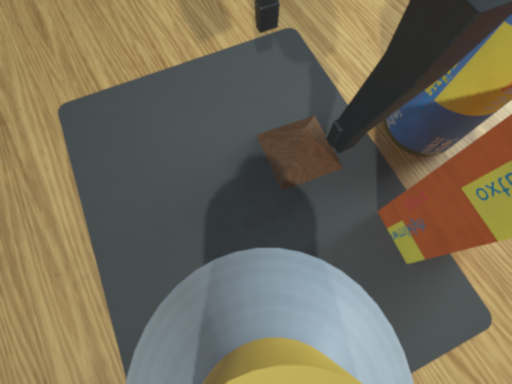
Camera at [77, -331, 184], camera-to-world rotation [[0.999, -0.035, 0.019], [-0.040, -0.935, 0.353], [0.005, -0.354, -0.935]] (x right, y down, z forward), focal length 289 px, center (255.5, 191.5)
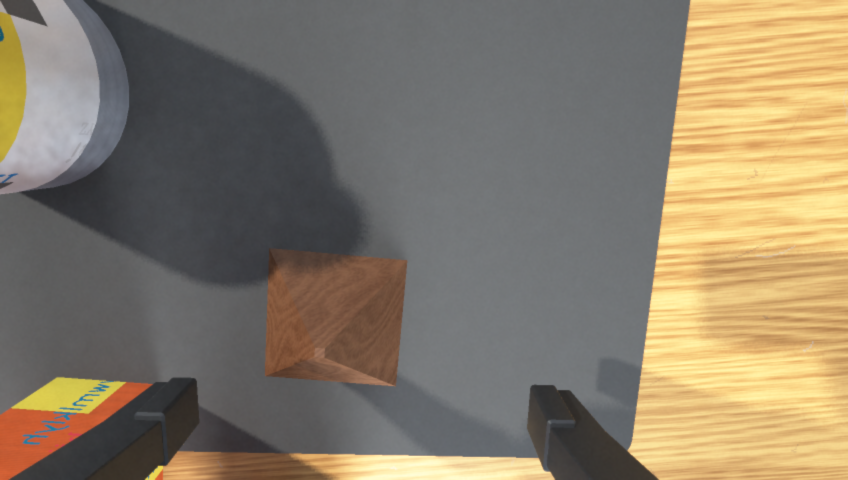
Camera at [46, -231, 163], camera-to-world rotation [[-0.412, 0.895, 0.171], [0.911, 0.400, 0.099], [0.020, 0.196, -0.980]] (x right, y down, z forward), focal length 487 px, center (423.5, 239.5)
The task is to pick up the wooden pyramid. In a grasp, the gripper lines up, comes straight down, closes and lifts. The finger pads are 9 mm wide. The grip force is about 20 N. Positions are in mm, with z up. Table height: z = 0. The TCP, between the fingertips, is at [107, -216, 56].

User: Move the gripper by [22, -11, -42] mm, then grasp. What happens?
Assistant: It slips out as the fingers close.

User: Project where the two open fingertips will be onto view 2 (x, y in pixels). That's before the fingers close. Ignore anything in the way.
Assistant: [200, 377] and [440, 382]

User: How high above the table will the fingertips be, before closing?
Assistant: 14 mm
